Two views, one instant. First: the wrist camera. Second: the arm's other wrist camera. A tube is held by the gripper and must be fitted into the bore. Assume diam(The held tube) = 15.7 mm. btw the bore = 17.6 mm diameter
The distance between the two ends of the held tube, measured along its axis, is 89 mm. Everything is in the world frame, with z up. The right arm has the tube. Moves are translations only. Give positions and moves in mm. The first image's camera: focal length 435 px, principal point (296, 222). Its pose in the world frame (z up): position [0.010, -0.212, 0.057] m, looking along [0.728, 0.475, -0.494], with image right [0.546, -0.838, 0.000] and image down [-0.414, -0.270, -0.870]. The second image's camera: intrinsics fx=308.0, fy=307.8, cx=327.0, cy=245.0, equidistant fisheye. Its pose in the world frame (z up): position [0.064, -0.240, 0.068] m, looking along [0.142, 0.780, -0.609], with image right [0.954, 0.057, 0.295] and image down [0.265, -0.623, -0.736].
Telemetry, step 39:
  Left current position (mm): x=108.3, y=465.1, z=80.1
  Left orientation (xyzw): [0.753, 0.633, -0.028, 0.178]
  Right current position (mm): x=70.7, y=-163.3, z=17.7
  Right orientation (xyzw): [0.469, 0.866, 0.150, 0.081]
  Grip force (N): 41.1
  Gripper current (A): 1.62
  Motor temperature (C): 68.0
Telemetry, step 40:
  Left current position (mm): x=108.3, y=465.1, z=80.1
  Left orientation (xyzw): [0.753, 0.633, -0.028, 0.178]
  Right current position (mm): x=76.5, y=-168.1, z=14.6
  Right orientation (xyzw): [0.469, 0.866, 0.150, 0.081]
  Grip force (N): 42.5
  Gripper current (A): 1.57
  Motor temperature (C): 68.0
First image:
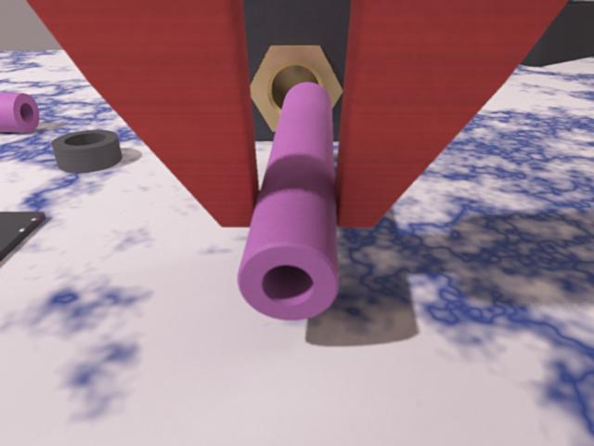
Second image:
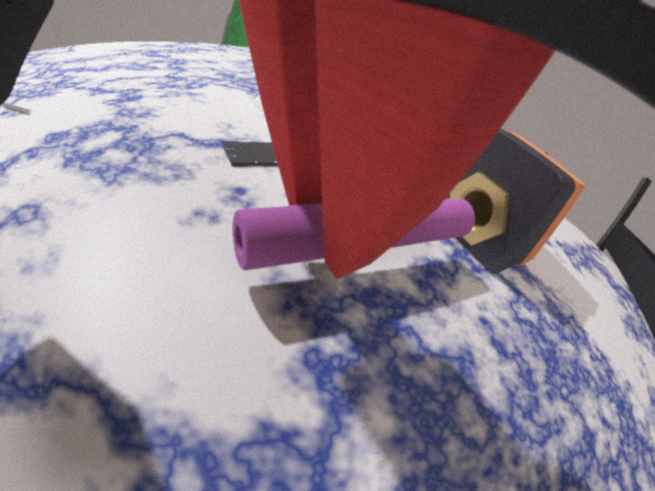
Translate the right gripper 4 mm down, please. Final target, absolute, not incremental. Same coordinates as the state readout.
x=76.5, y=-168.1, z=10.6
